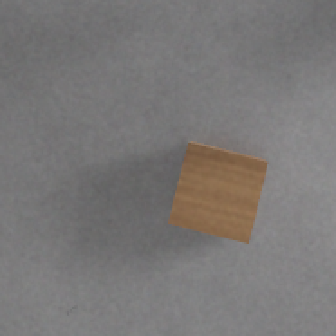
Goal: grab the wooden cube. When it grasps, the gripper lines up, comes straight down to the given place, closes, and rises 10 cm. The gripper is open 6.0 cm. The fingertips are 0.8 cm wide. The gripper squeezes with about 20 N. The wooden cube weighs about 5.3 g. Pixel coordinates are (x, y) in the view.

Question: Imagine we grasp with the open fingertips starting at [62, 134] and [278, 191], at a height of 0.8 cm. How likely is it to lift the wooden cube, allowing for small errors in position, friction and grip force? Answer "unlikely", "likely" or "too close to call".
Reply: likely
